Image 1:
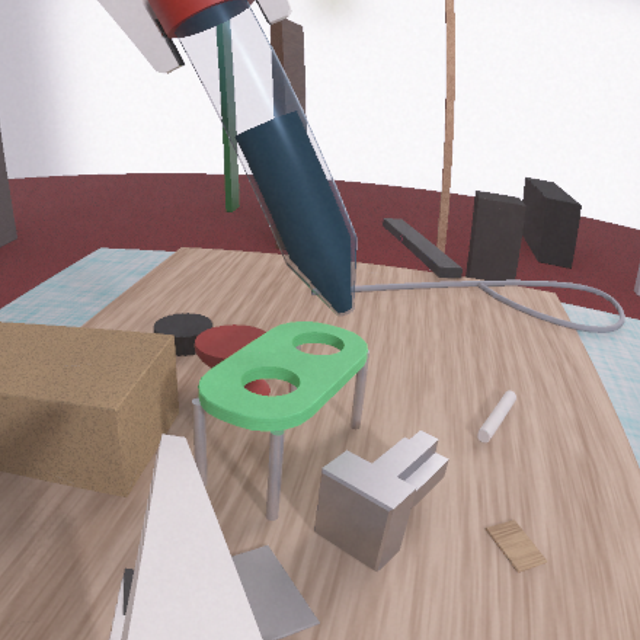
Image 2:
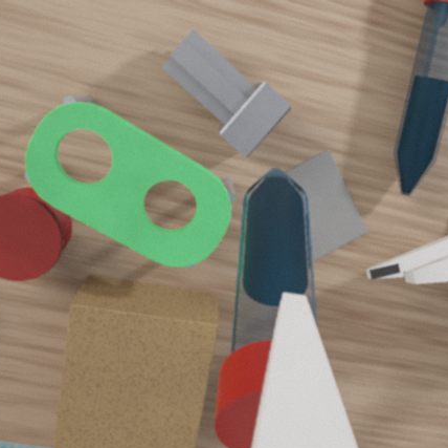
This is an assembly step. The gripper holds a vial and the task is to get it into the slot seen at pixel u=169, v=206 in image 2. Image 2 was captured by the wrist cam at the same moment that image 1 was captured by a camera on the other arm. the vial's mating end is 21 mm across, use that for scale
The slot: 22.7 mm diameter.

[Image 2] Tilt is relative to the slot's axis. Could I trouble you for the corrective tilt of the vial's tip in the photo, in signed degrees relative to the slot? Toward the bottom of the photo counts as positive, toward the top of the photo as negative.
+23°
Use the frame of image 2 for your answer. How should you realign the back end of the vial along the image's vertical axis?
Tilt it up
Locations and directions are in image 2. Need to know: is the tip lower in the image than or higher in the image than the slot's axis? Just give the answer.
higher
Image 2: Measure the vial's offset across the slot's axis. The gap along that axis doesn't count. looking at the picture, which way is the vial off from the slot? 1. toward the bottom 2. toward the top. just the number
2
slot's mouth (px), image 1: [270, 380]
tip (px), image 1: [345, 312]
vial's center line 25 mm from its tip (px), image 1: [312, 229]
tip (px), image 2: [275, 173]
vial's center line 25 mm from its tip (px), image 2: [275, 216]
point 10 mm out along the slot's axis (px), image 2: [168, 211]
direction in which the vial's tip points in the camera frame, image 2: [0.00, -0.63, 0.78]
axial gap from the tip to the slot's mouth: 45 mm
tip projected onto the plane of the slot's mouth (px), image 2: [263, 158]
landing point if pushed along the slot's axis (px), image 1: [332, 443]
